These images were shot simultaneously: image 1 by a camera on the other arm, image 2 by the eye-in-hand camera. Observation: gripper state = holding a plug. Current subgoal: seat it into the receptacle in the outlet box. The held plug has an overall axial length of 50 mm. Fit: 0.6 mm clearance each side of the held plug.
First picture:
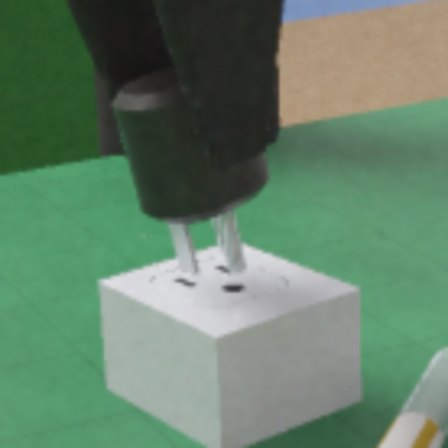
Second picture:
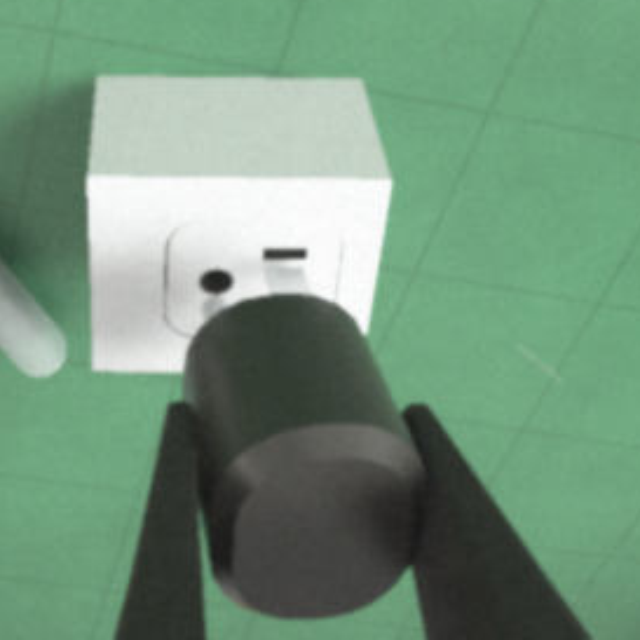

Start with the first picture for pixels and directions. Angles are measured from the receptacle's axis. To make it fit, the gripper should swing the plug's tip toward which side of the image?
Left
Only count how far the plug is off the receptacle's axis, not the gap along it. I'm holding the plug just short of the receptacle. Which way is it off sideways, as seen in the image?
Right.
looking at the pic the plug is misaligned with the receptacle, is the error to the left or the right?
to the right
